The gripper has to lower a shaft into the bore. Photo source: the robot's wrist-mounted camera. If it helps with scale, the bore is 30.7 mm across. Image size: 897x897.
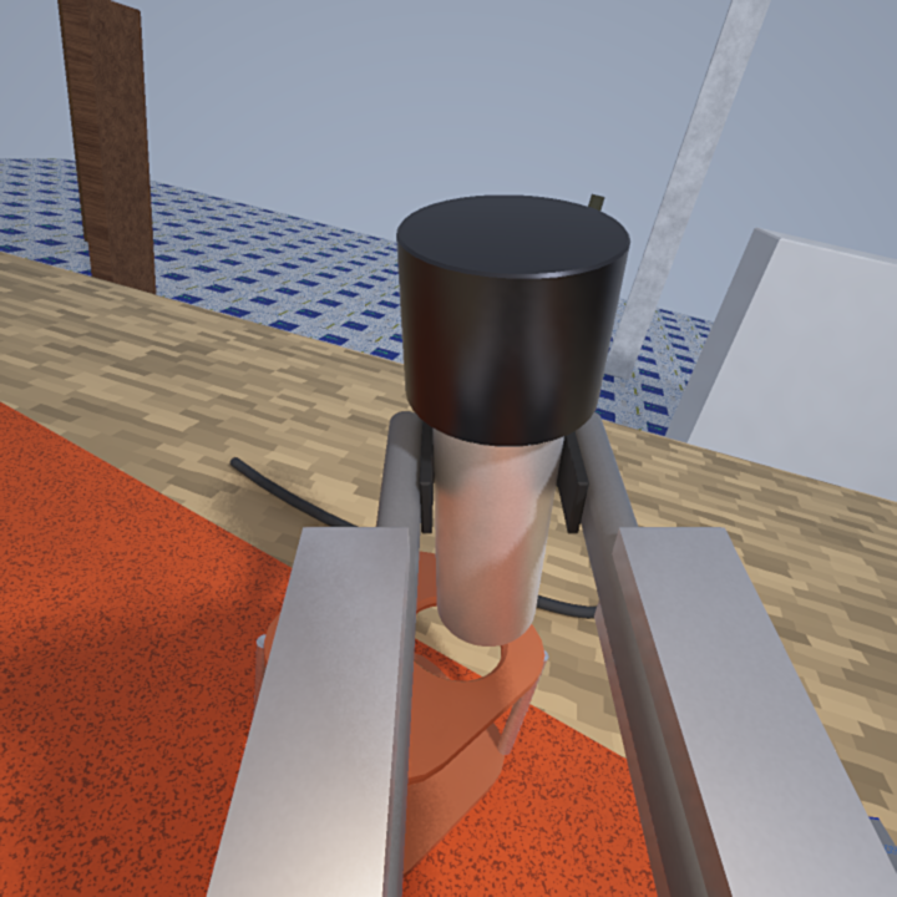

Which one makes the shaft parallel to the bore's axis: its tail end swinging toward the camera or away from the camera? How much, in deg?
Away, 13 degrees
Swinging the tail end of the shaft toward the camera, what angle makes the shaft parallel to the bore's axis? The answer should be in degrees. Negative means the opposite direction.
-13
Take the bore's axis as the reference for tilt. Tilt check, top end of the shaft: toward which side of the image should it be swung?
Right
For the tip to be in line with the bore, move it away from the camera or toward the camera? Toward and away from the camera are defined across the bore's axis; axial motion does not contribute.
Toward
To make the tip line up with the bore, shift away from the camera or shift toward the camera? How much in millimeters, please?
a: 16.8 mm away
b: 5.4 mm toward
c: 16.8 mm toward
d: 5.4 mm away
b
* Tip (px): (485, 602)
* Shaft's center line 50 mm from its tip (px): (494, 481)
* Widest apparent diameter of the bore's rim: 100 px
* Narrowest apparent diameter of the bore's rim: 75 px
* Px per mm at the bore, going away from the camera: 2.5
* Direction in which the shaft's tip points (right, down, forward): [0.00, 0.77, 0.64]
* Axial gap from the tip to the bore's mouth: 11.7 mm
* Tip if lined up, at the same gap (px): (462, 607)
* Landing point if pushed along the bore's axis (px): (477, 629)
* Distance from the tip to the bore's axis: 8.2 mm
